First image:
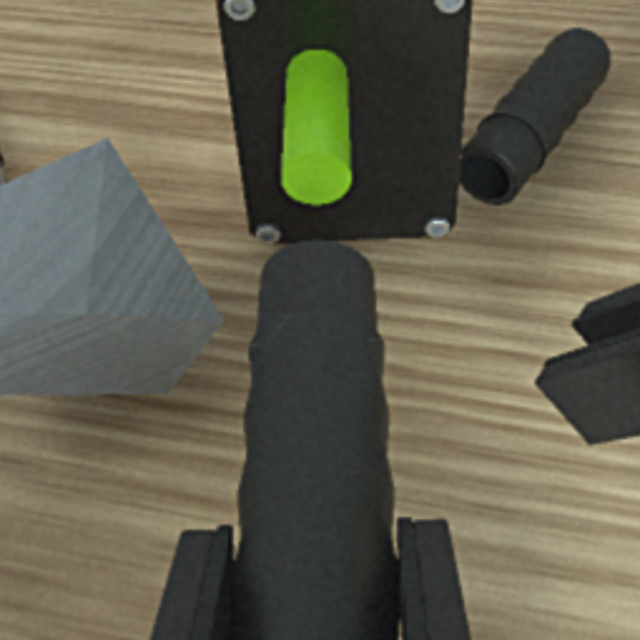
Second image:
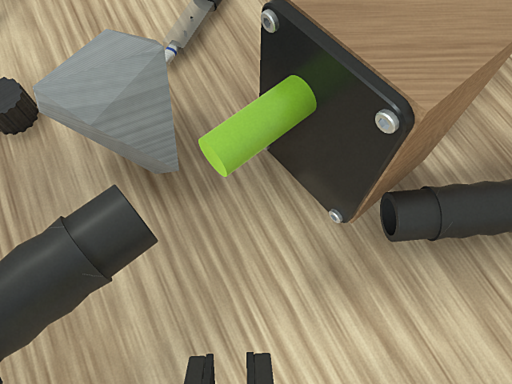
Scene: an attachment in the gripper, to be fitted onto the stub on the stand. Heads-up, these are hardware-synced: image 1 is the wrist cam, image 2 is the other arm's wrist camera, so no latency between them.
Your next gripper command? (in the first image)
It's lined up and straight, so slide it straight on.
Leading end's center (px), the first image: (317, 279)
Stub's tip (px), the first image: (316, 179)
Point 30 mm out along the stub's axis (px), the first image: (315, 289)
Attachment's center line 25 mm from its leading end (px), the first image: (317, 397)
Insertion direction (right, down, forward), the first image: [-0.04, -0.65, 0.76]
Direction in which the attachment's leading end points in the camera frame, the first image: [-0.04, -0.65, 0.76]
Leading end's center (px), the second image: (137, 212)
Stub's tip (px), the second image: (212, 158)
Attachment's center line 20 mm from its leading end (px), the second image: (76, 256)
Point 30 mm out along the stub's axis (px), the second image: (130, 217)
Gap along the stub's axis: 27.8 mm
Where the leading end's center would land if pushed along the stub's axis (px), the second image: (213, 158)
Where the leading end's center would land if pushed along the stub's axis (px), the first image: (317, 177)
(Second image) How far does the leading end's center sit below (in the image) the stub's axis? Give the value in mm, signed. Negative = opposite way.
0.1
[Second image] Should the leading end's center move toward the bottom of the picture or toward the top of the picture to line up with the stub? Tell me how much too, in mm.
0.1 mm up
